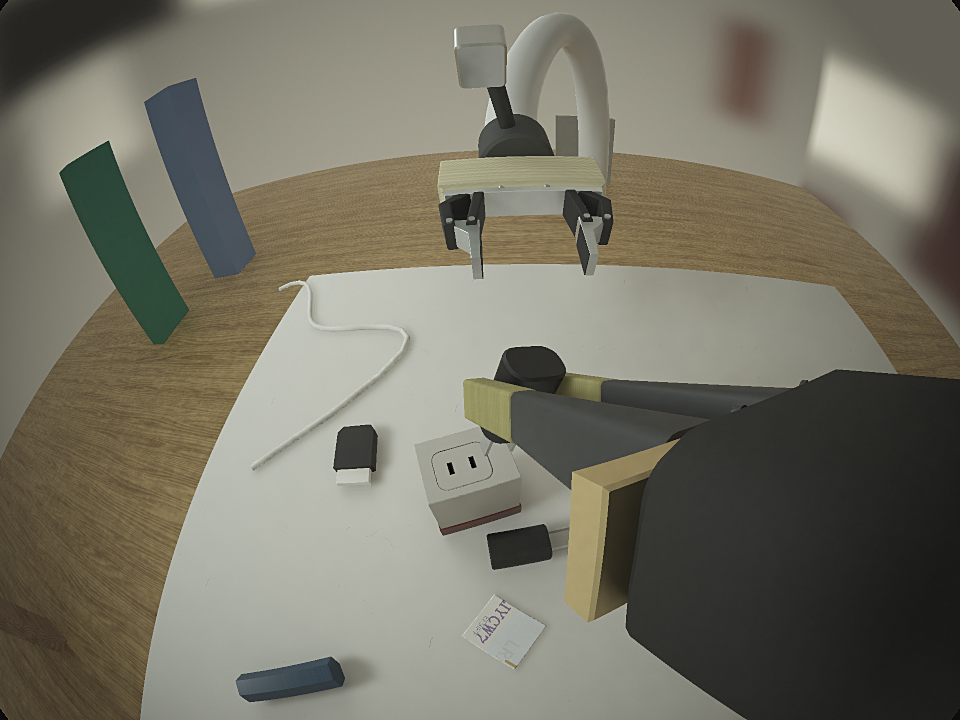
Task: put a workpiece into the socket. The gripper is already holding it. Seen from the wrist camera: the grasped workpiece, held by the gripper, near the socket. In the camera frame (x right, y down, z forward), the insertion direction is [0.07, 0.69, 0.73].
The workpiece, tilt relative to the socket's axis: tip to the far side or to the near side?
near side
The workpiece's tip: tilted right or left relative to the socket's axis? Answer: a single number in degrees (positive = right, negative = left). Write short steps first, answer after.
Tip at [496, 448]
50 mm back along its center line: [531, 370]
If it were straight, that would be at [491, 376]
The difference has a component of 42.0 px right
At about 2.83 px/mm, that's 42.0 / 2.83 = 14.8 mm
Its upper end leans asin(14.8 / 50) = 17° that way, so its tip points left
Final answer: -17
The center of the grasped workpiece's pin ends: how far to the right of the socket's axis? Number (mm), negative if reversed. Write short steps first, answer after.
Tip at [496, 448], socket at [461, 465]
Gap along the axis ≈ 40.0 mm
Pushed straight in, it lands at [498, 484]
Its miss has a component of 33.3 px right
Scale that way ≈ 1.81 px/mm
Offset = 33.3 / 1.81 = 18.4 mm
Final answer: 18.4
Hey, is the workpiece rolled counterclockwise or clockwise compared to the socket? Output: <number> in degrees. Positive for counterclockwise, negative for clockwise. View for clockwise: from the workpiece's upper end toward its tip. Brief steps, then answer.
Across its tip, its midline runs from [481, 451] to [510, 446]
Matched to the socket, that would run from [481, 450] to [510, 446]
So it's rolled about 2° counterclockwise
Final answer: 2
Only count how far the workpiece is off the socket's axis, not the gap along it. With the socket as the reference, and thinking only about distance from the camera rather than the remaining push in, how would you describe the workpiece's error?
Closer to the camera than the target
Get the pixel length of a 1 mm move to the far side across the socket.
1.6
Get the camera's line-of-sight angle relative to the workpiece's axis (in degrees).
38
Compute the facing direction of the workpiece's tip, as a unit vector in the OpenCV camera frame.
[-0.22, 0.73, 0.65]
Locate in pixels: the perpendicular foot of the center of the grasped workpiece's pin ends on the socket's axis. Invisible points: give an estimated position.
[452, 427]
